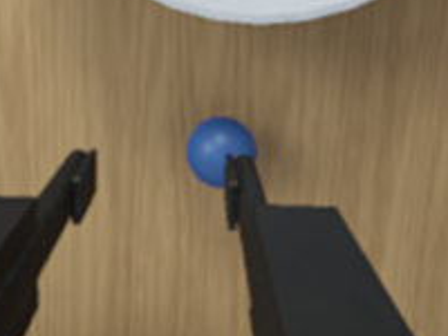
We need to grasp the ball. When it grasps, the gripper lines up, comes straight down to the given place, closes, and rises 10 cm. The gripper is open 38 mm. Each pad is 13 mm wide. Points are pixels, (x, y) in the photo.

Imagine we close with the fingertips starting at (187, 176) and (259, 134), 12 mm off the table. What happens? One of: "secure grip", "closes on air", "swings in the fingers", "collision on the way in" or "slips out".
secure grip
